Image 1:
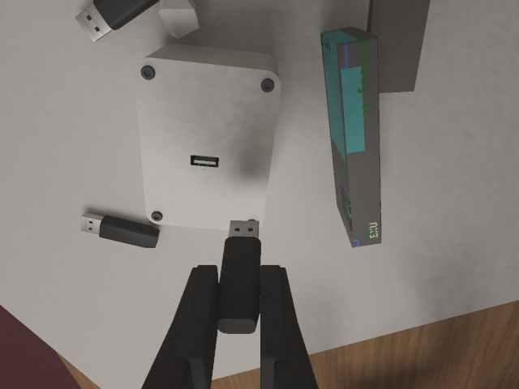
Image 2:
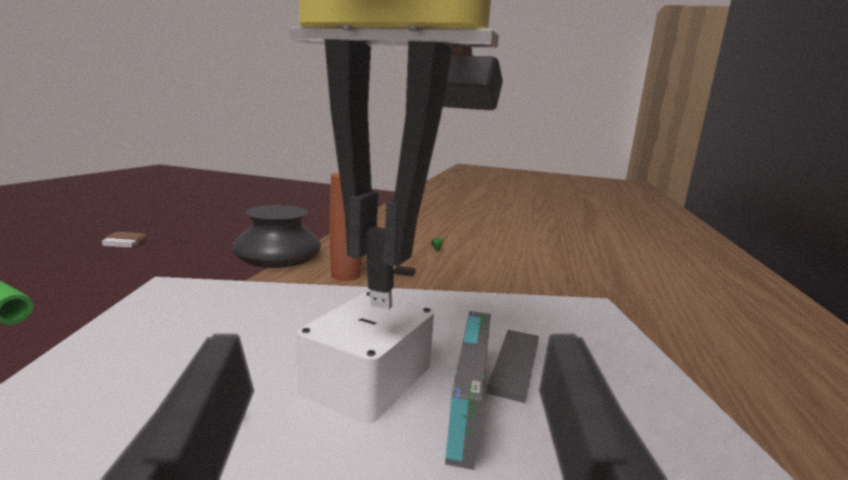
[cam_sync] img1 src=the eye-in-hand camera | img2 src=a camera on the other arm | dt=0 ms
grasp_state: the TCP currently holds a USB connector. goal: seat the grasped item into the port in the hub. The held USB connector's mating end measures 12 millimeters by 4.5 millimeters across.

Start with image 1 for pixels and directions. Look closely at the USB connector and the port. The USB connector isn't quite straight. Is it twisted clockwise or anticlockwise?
anticlockwise
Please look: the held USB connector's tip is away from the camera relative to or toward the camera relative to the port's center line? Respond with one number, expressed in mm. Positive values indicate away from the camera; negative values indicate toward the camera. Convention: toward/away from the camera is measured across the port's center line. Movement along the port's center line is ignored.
+14.5
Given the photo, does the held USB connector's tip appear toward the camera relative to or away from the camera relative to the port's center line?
away
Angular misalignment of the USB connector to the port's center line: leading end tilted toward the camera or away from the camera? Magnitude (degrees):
toward, 6.4 degrees
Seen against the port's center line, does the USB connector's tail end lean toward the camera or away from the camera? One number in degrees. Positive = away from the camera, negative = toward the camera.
+6.4
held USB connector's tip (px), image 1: (244, 224)
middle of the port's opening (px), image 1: (204, 161)
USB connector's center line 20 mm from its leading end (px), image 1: (241, 260)
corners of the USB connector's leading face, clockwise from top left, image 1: (230, 220), (259, 220), (259, 228), (230, 228)
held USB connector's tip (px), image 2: (381, 306)
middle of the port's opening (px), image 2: (367, 321)
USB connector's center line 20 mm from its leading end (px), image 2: (380, 275)
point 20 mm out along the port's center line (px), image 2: (368, 292)
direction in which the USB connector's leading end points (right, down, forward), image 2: [-0.01, 0.93, 0.37]
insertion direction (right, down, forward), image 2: [-0.07, 0.96, 0.28]
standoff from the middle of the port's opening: 22.1 mm
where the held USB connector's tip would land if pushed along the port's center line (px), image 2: (379, 341)
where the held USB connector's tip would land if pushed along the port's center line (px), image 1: (246, 196)
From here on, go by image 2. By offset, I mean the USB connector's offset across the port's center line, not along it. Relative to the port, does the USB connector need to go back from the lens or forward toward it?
Back from the lens, 24.8 mm.
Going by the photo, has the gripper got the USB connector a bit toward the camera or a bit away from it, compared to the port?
A bit toward the camera, 24.8 mm.
